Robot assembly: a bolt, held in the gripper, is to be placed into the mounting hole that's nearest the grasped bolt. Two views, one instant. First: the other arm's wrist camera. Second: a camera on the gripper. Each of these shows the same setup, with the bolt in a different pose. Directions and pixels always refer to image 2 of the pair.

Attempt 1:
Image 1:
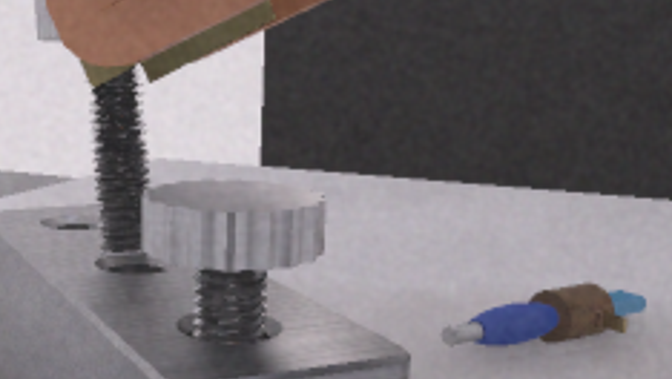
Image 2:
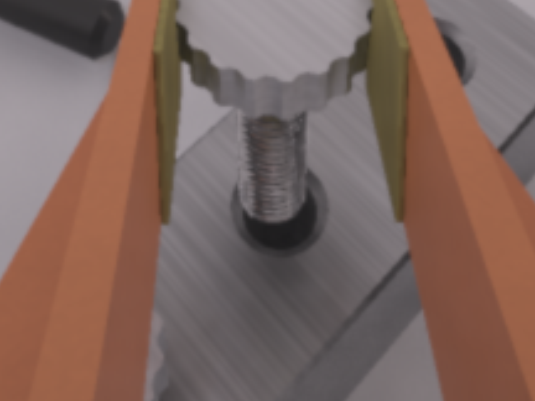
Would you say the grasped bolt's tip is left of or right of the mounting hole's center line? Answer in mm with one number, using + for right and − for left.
-1.1
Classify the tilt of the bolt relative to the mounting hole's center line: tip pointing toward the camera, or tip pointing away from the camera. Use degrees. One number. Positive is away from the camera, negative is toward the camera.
-5
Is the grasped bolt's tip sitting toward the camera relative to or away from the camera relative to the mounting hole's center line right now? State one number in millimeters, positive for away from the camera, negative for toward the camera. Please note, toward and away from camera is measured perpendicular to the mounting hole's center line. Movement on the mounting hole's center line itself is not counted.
1.1
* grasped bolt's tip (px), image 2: (271, 191)
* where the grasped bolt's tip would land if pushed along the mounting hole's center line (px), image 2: (272, 198)

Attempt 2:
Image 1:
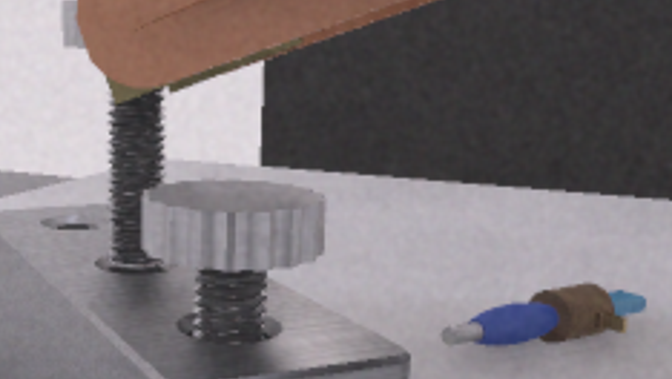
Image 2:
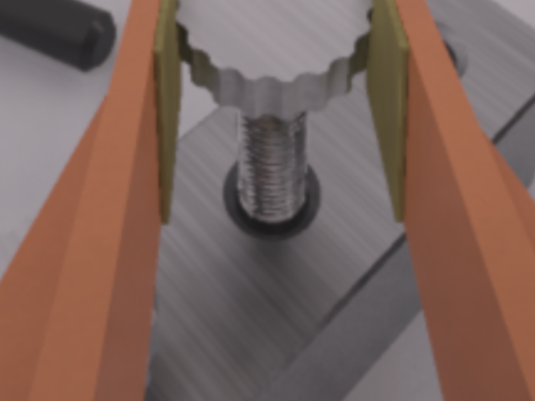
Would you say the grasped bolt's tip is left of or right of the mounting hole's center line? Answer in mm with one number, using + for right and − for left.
0.0
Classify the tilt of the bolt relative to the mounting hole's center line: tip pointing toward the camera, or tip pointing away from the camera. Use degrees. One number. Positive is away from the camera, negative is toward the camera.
0
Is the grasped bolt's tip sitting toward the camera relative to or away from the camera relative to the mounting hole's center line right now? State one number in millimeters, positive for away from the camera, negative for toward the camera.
0.0
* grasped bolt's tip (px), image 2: (271, 191)
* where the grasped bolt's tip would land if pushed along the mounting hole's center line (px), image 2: (271, 192)

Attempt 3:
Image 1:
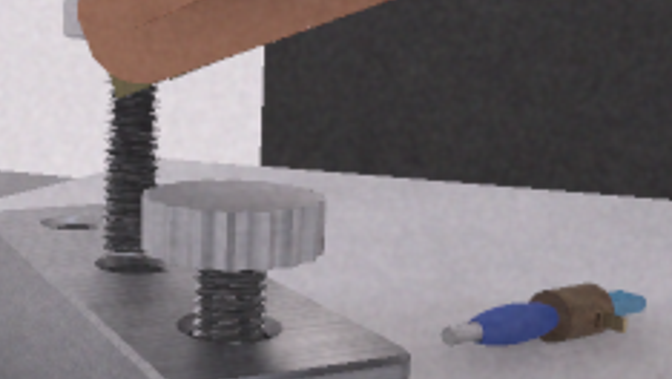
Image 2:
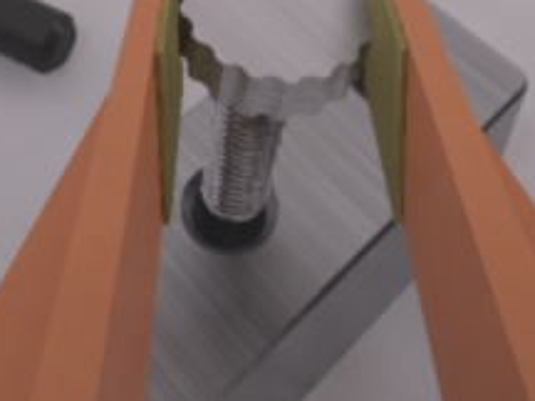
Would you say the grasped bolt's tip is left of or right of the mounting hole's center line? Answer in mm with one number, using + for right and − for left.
0.5
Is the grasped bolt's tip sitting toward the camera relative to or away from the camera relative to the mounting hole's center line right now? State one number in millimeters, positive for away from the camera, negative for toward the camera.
1.6
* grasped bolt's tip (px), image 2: (234, 190)
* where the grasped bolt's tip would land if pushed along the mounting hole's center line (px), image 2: (233, 195)

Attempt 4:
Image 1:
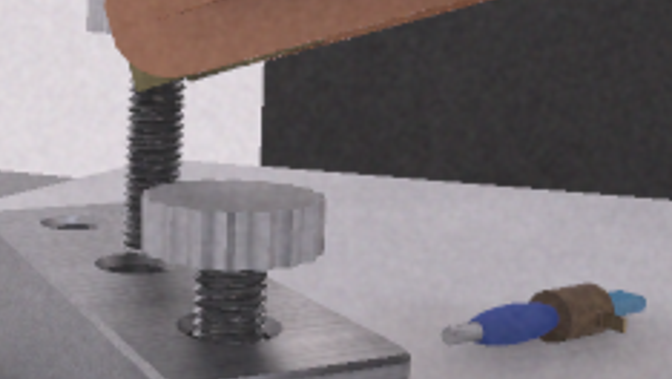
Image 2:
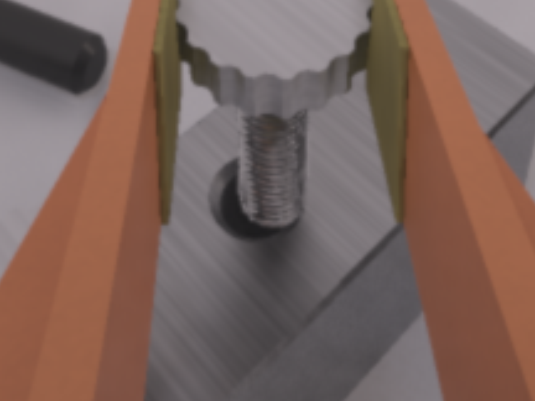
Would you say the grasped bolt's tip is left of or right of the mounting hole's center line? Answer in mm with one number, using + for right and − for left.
2.4
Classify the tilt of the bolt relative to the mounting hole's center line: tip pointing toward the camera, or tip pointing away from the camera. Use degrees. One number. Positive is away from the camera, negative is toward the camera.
3
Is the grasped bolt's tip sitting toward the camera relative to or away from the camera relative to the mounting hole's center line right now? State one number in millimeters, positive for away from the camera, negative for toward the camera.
-1.4
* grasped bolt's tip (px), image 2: (273, 196)
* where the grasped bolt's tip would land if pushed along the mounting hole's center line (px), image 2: (273, 205)

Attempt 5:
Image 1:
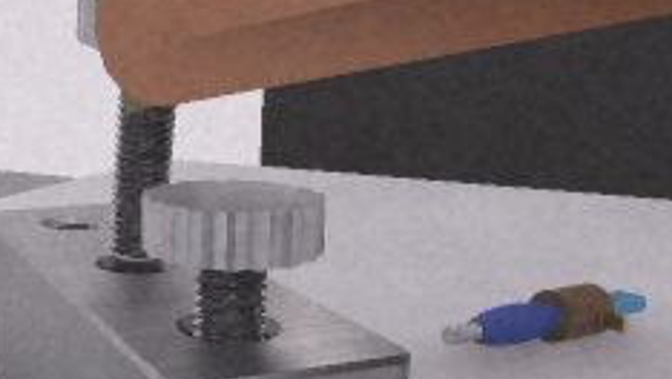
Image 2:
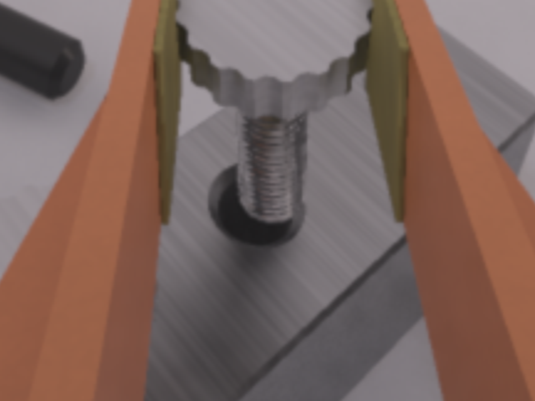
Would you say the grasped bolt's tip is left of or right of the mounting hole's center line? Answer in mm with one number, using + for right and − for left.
1.8
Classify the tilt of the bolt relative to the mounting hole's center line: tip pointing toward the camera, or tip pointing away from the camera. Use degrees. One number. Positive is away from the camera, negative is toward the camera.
9
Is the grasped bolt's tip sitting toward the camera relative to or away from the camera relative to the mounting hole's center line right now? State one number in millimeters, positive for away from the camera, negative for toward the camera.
1.4
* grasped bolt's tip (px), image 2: (271, 191)
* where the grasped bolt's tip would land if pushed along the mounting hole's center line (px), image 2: (270, 198)

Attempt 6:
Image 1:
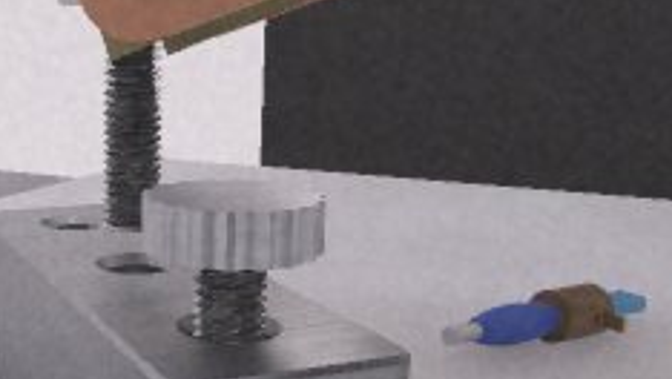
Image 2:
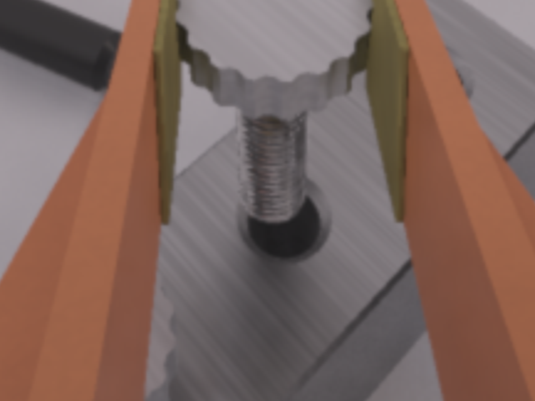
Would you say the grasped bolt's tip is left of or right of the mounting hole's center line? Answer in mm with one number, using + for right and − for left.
-1.8
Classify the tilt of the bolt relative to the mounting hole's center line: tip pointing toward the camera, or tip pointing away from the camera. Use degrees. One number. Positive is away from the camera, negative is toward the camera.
0
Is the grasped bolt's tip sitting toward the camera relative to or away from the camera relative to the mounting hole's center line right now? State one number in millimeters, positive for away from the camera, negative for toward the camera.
-0.1
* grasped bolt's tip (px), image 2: (271, 191)
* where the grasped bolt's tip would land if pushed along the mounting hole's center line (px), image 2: (271, 215)
